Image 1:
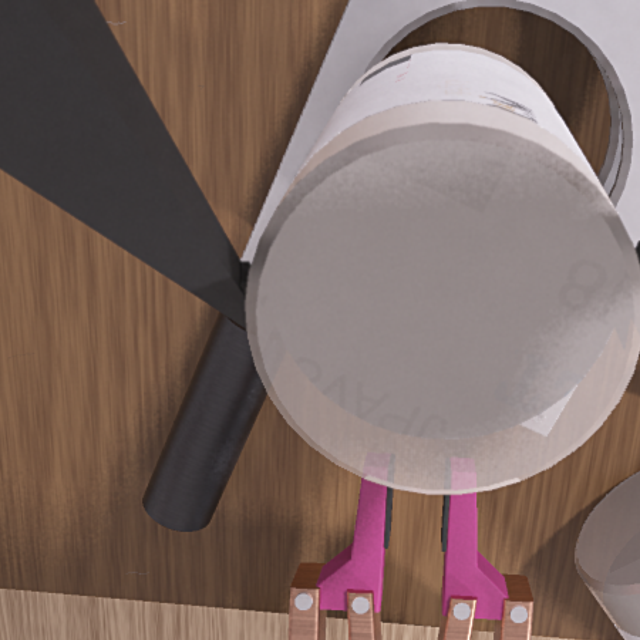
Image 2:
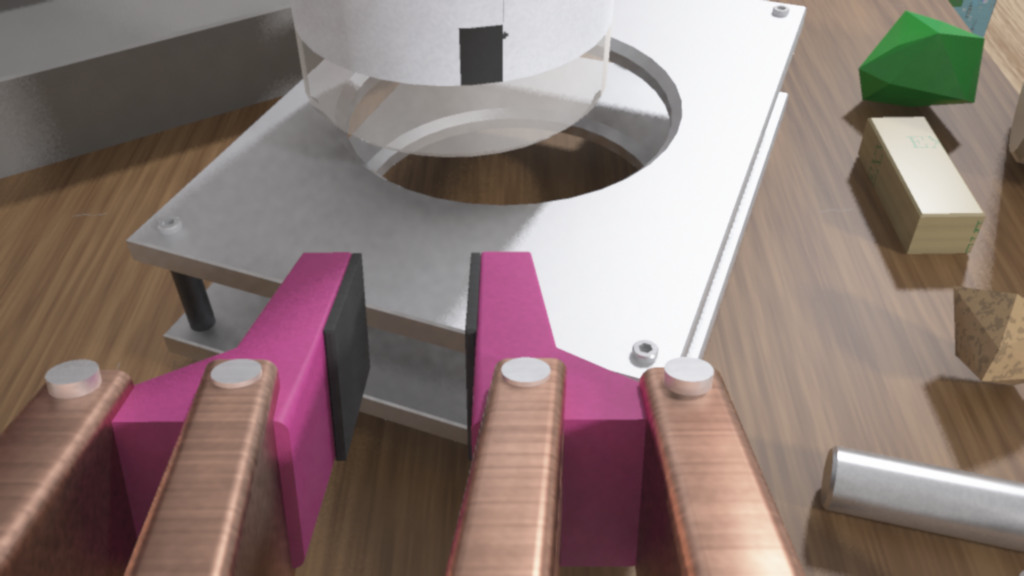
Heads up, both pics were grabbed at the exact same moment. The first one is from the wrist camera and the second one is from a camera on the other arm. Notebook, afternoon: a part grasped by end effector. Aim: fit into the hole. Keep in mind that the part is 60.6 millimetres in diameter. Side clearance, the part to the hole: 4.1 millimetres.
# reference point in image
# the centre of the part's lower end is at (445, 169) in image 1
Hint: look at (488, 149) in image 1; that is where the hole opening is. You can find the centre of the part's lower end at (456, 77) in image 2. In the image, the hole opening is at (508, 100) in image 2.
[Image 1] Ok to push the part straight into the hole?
No. Move the part 0.0106 m right and 0.0033 m toward the top of the picture. Then guide it straight in.
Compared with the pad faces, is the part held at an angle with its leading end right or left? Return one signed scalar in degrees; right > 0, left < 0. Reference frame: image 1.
1
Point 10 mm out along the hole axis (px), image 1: (488, 158)
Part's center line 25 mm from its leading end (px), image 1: (445, 195)
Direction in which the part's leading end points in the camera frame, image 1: [0.01, -0.39, 0.92]
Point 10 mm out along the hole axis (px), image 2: (507, 57)
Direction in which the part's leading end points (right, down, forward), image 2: [-0.01, 0.74, 0.67]
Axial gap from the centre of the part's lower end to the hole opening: 0.0078 m
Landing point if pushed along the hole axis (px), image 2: (458, 111)
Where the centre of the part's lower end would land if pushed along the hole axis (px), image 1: (446, 162)
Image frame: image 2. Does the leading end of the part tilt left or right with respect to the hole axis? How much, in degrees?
1 degree left
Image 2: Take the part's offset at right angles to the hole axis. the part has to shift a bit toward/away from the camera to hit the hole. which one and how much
away, 3.6 mm
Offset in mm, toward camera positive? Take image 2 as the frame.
3.6 mm
